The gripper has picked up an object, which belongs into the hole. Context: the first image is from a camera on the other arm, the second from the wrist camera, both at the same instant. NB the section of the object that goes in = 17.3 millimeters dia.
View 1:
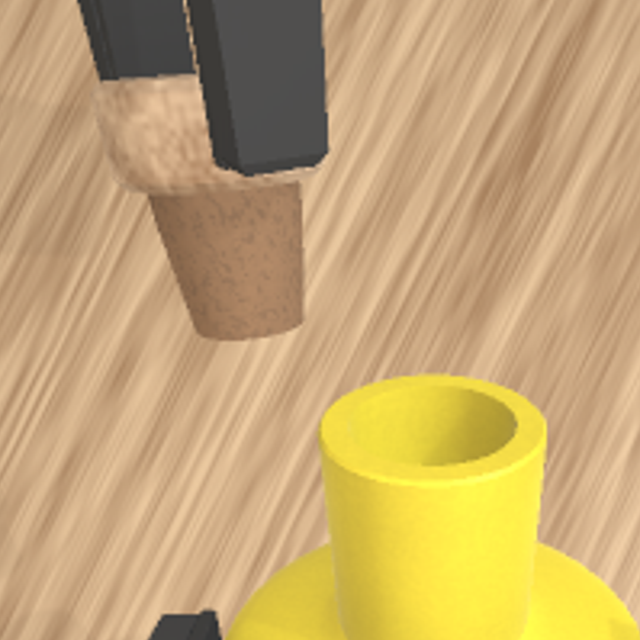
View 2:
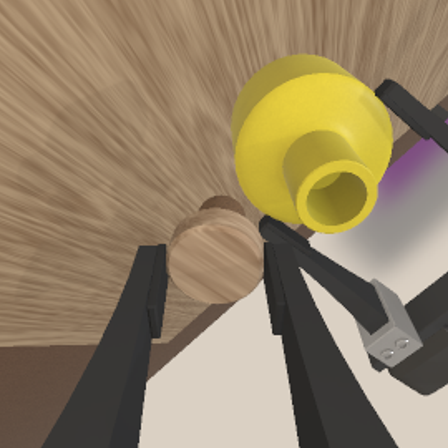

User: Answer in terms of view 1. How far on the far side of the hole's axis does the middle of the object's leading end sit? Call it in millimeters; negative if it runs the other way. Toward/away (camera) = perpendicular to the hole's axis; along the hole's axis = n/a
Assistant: 27.9
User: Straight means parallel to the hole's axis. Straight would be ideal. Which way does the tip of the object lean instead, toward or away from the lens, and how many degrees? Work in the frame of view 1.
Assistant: Toward the lens, 5°
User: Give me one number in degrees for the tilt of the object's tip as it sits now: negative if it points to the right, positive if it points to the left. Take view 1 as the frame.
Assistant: -2°
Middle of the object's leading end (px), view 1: (250, 324)
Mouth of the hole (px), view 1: (432, 422)
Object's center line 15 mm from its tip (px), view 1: (225, 191)
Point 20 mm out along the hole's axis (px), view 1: (431, 214)
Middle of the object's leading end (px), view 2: (222, 216)
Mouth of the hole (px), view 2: (336, 199)
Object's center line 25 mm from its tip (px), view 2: (214, 266)
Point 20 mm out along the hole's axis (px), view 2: (356, 237)
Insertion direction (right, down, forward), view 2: [-0.04, -0.57, 0.82]
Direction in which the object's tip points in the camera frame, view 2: [0.05, -0.56, 0.83]
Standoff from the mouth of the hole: 1.1 mm
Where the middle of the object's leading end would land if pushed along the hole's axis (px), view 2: (221, 214)
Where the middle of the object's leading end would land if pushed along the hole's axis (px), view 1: (251, 332)
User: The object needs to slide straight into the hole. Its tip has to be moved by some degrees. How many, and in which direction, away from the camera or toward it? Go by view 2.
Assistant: 3 degrees, toward the camera.
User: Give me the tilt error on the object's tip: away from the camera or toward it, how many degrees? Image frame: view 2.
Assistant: Away from the camera, 3°
